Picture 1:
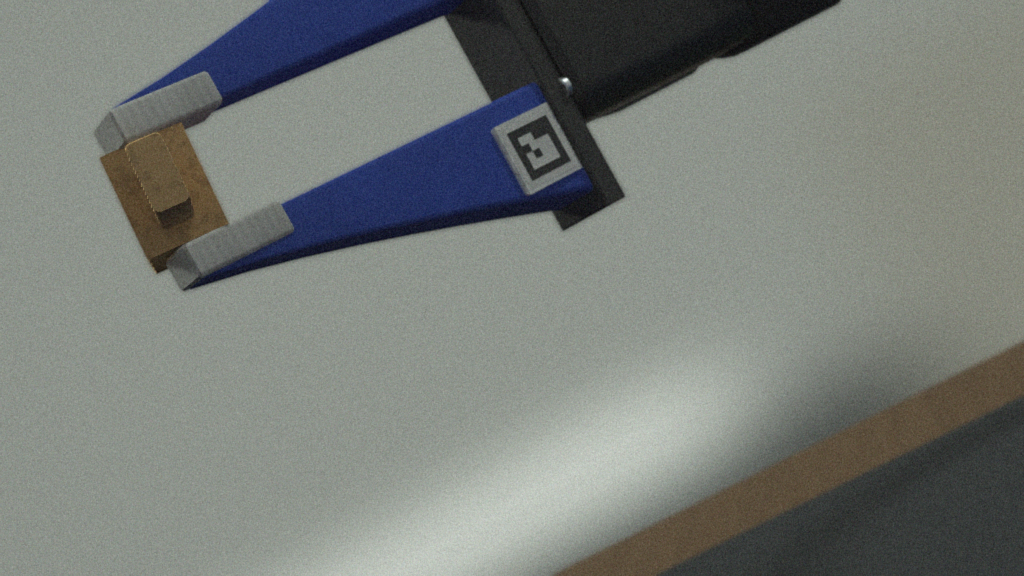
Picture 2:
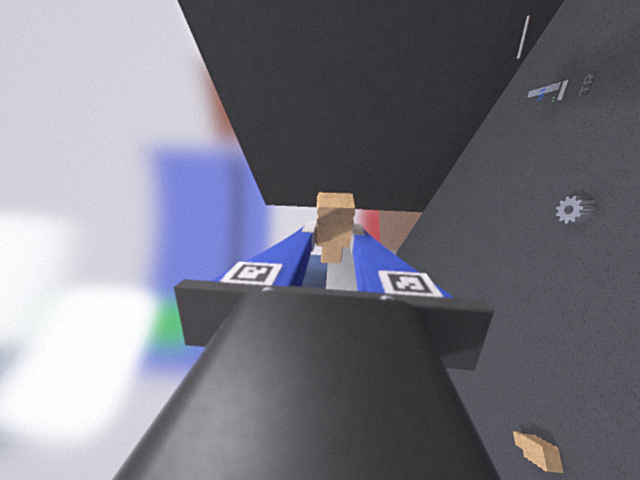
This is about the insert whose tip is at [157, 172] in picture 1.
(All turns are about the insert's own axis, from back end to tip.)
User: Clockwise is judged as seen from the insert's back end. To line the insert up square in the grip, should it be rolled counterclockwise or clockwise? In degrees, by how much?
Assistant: Clockwise, 3.7°
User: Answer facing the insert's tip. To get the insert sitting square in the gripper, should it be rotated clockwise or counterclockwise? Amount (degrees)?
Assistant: Counterclockwise, 3.7°
